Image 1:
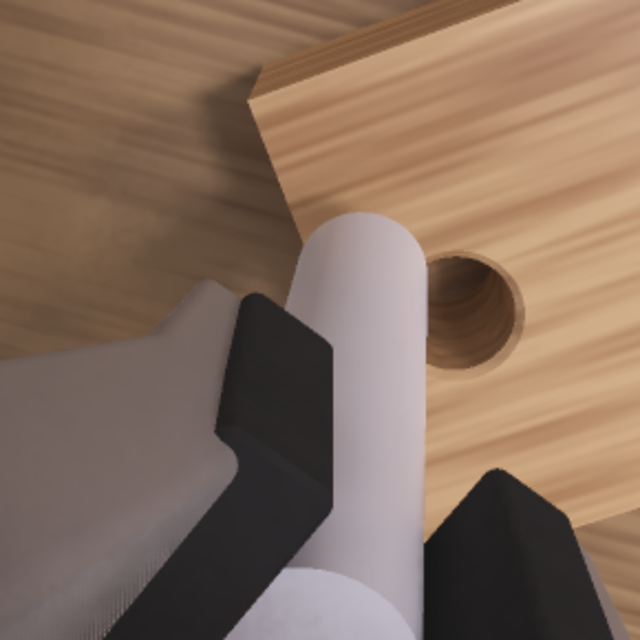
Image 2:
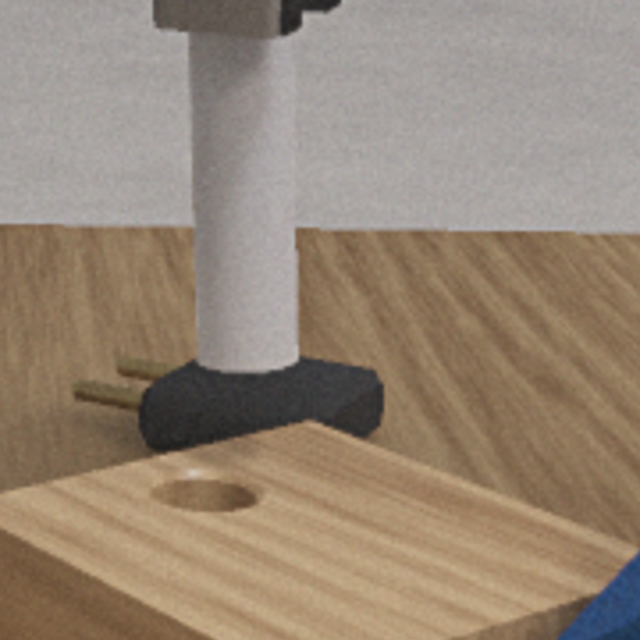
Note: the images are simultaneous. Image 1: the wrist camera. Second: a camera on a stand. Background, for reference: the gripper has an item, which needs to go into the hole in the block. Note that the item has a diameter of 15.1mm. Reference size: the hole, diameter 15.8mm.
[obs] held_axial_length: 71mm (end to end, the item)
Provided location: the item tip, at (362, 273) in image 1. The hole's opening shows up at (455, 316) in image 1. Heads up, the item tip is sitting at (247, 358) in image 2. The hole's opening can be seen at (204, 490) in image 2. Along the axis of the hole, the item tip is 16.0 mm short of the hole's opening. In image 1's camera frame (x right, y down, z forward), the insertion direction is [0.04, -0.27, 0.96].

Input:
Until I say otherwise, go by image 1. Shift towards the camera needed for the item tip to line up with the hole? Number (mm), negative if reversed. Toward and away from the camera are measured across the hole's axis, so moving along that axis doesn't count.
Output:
-12.5
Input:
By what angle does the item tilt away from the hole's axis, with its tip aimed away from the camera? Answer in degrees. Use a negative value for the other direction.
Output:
-3
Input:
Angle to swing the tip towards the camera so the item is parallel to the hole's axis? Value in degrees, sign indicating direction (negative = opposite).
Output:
-3
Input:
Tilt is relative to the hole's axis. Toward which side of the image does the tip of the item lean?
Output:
Right
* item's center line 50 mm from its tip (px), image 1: (330, 496)
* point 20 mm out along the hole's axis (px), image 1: (468, 375)
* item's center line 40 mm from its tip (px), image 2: (241, 98)
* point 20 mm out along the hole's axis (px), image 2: (210, 361)
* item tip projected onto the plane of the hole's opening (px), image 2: (242, 457)
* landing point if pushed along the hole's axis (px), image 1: (361, 235)
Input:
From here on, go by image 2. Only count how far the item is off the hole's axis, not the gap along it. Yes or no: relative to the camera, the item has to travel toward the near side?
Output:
Yes
